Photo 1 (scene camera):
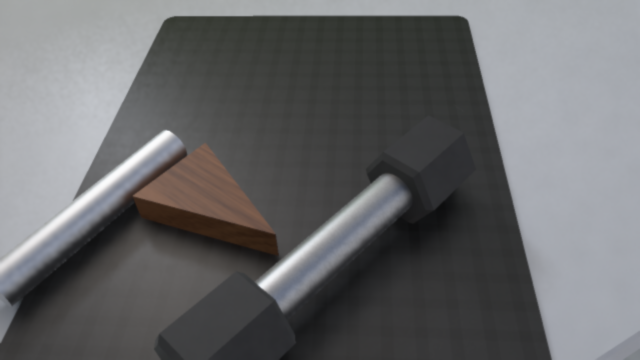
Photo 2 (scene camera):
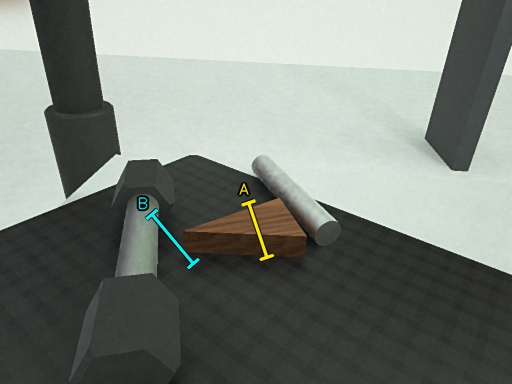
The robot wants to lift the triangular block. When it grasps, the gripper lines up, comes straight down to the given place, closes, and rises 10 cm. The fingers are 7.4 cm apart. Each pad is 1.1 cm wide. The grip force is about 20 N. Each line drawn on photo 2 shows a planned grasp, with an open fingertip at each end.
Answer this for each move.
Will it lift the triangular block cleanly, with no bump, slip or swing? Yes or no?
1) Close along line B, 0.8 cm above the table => No
